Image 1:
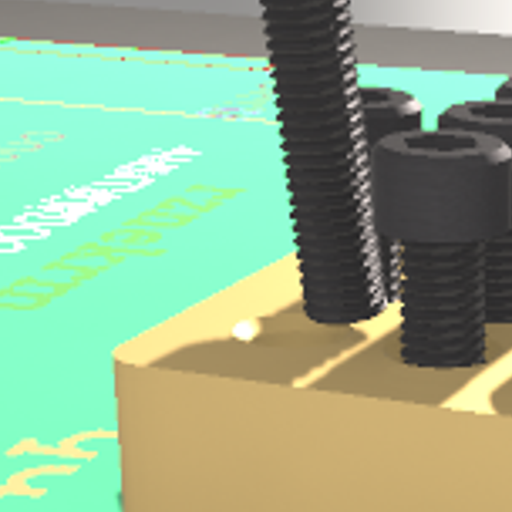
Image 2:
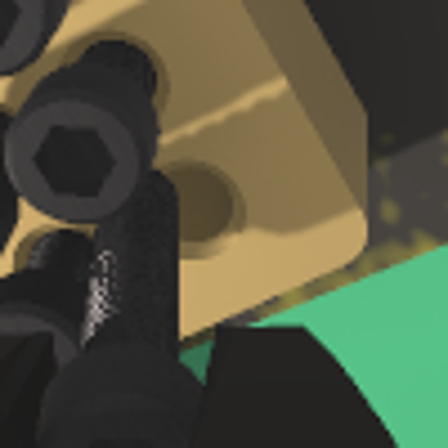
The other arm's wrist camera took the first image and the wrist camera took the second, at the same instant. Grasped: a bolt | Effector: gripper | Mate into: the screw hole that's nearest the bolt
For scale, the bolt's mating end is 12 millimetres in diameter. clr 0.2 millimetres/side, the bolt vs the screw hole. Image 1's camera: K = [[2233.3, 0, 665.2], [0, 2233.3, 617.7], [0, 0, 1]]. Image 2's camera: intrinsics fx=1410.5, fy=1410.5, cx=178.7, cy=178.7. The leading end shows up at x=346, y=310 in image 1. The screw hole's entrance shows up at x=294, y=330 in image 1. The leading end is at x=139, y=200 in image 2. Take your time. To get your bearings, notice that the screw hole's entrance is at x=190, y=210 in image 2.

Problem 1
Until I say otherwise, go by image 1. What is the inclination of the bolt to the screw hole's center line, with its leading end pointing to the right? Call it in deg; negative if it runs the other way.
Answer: 6

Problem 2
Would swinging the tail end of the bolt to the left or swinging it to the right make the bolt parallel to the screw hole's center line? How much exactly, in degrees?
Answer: Right, 6 deg

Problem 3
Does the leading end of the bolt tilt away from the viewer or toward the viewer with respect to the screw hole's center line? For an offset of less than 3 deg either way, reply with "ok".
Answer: Away

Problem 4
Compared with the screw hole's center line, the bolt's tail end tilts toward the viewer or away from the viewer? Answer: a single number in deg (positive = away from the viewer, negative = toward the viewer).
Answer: -4

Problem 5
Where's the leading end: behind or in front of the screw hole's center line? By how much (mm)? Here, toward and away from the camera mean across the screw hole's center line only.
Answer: Behind, 2.2 mm

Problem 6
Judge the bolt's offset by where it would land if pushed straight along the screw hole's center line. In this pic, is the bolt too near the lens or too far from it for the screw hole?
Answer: Too far
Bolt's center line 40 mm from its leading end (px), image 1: x=307, y=22
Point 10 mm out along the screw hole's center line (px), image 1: x=291, y=259
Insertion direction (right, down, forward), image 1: [-0.03, 0.91, 0.41]
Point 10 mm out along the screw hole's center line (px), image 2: x=182, y=240
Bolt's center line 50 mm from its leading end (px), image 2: x=128, y=382
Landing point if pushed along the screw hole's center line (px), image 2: x=141, y=194
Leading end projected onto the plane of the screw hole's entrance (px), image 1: x=347, y=324
